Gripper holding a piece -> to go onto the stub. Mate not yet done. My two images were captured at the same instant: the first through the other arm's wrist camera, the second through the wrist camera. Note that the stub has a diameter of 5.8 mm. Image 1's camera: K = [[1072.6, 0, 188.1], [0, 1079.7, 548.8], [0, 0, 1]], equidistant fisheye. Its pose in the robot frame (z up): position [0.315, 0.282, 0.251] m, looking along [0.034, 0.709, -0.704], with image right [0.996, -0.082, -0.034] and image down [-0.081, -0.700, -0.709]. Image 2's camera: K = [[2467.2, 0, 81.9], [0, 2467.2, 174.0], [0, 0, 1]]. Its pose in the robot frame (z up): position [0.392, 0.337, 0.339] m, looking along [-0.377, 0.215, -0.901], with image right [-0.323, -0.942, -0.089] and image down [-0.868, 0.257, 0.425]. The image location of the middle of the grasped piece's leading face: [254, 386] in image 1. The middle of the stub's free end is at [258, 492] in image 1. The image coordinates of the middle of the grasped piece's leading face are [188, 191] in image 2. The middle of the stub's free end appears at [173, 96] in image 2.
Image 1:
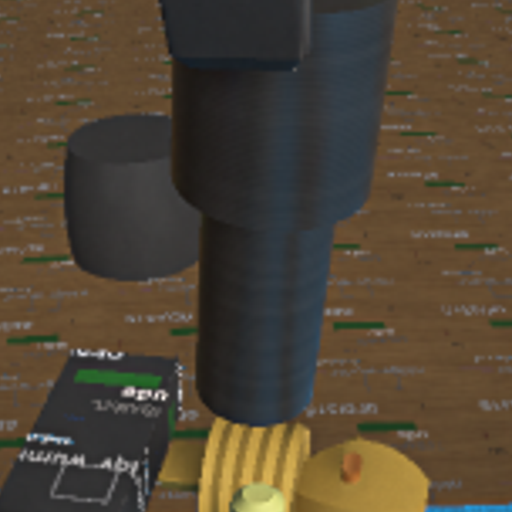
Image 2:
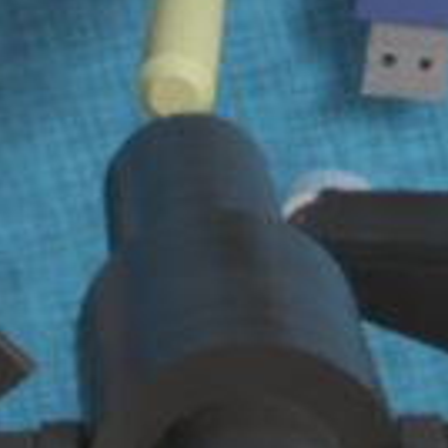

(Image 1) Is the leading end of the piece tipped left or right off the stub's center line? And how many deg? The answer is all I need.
3° left
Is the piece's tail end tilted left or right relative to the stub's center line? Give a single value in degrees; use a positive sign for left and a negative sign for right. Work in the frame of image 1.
-3
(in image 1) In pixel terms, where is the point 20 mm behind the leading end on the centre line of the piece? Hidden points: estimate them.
[268, 217]
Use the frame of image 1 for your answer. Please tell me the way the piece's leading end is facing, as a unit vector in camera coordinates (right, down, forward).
[-0.02, 0.61, 0.79]
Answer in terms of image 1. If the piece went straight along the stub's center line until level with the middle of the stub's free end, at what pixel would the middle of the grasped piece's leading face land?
[253, 504]
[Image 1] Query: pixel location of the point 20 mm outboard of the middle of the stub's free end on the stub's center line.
[259, 338]
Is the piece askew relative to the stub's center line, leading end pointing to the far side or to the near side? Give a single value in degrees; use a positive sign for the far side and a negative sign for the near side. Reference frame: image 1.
+8
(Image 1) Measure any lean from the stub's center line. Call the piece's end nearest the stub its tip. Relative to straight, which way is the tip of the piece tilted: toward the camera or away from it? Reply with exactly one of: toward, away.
away
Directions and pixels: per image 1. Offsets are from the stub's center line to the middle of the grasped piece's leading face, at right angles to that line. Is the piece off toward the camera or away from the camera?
toward the camera
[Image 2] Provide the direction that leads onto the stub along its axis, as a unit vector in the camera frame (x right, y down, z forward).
[0.09, -0.42, 0.90]
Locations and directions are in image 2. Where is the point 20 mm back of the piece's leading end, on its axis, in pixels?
[211, 310]
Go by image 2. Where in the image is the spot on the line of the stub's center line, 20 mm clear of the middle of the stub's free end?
[156, 217]
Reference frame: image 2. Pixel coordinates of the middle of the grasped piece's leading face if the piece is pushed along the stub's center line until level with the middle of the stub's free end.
[198, 99]
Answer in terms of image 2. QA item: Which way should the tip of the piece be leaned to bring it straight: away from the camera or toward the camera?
The tip should be leaned 5° toward the camera.
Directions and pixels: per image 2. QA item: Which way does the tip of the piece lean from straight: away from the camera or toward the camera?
The tip leans 5° away from the camera.
